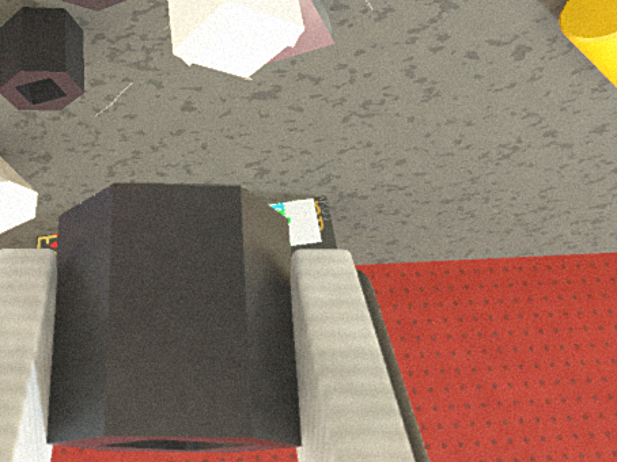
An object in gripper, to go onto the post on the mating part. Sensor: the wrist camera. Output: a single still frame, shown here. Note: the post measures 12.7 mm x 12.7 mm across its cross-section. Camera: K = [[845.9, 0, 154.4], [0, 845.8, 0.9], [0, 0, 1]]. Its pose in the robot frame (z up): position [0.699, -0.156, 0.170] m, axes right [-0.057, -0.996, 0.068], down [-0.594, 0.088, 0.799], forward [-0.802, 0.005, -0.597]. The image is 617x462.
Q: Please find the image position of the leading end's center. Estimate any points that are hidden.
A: (173, 215)
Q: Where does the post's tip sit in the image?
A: (239, 53)
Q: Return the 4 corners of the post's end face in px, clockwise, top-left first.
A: (183, 64), (230, 21), (297, 43), (248, 82)
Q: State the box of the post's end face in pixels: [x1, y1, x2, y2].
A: [183, 21, 297, 82]
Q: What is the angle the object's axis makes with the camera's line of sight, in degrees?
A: 73.1 degrees
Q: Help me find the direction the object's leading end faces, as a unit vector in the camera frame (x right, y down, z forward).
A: [0.01, -0.86, 0.52]
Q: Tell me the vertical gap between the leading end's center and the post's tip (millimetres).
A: 17.0 mm
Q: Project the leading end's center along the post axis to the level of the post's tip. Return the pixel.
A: (163, 97)
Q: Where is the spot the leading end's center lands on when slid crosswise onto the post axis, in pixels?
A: (258, 176)
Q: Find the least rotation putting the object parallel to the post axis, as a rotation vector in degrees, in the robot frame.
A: [5, 5, 0]
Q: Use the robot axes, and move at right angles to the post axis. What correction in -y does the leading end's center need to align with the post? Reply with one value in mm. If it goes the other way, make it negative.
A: 10.2
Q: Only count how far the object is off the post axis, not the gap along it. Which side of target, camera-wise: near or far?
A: Far.
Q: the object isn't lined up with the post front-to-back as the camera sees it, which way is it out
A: back, away from the camera
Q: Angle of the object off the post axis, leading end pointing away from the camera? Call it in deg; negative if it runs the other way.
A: -5.2
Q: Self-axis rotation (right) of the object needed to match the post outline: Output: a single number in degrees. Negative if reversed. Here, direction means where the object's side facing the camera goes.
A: 1.3
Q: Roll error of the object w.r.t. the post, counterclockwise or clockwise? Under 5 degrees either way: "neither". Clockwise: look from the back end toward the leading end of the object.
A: neither
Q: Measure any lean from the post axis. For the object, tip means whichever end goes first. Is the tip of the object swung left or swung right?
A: It's swung right.
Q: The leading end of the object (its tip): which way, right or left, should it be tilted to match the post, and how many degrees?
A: Left, 4.9°
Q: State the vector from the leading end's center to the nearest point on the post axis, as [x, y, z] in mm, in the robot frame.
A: [9.2, -10.2, 0.0]
